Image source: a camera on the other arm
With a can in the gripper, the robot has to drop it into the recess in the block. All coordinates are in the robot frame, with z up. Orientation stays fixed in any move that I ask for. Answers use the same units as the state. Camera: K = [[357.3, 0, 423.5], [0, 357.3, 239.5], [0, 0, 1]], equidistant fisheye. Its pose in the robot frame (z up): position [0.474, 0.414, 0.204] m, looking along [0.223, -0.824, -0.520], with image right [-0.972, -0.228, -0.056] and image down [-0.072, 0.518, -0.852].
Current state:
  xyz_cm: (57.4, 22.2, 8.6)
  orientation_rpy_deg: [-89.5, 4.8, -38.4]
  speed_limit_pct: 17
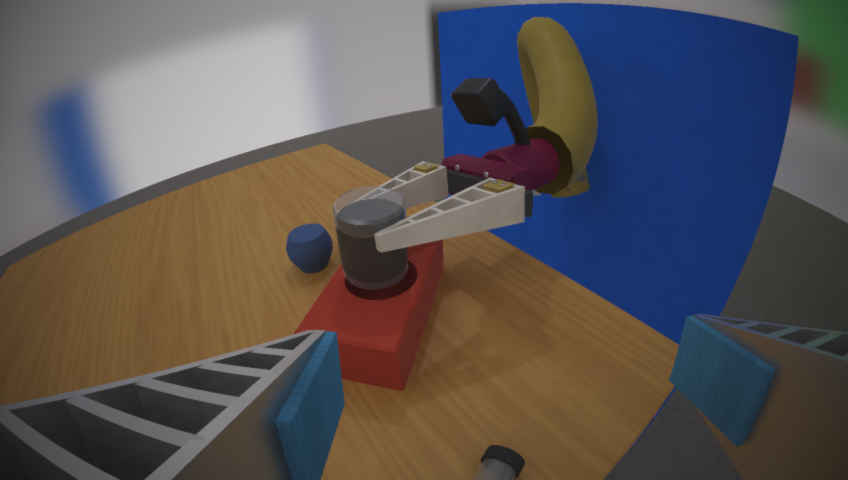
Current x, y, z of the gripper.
(57.4, 22.2, 8.6)
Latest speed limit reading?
17%
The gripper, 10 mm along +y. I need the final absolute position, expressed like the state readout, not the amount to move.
(57.4, 23.2, 8.6)
